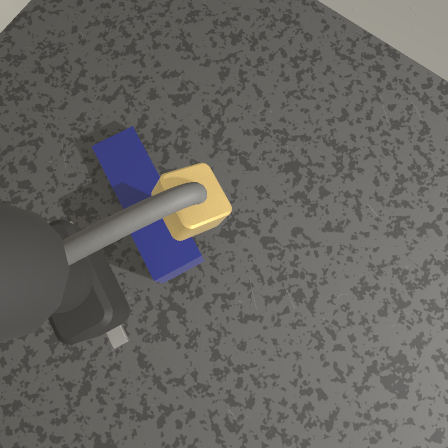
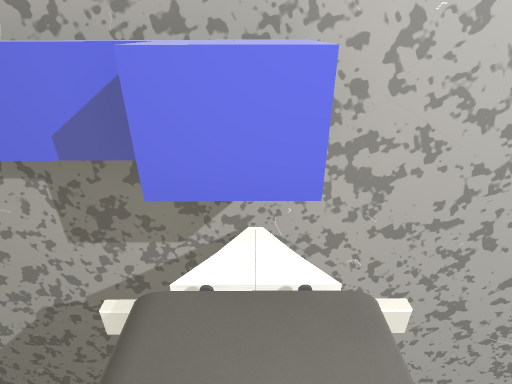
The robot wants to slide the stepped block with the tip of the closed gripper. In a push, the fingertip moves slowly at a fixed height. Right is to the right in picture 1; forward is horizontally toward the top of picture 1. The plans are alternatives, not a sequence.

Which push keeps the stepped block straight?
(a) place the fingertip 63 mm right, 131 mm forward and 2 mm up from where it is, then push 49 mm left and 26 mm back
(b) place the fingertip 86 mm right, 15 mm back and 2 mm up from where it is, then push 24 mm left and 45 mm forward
(b)
